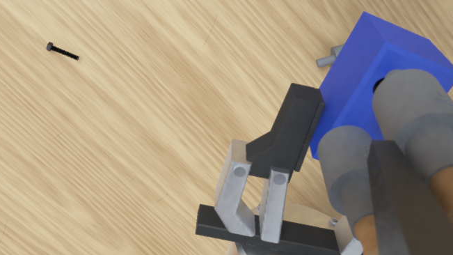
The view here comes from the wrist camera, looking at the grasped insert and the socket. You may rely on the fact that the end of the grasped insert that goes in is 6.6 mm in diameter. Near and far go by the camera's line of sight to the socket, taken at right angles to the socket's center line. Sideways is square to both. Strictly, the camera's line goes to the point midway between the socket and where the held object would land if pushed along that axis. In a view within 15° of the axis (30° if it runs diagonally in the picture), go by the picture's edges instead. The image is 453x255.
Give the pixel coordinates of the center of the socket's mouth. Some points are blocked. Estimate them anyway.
(385, 88)

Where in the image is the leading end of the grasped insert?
(395, 79)

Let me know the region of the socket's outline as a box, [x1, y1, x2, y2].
[372, 77, 397, 99]

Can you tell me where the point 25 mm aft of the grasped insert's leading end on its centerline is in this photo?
(417, 119)

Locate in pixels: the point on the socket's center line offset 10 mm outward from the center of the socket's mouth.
(393, 103)

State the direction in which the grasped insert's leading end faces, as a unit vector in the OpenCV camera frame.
[0.11, -0.54, 0.83]

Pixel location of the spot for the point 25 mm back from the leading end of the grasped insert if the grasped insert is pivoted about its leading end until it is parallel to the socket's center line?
(422, 119)

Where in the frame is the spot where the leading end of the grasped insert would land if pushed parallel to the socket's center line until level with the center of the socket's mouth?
(392, 75)

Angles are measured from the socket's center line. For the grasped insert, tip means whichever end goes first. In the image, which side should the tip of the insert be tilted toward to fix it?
Left

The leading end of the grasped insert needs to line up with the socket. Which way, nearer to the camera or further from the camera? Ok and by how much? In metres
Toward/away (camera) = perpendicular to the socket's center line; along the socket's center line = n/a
0.0027 m further
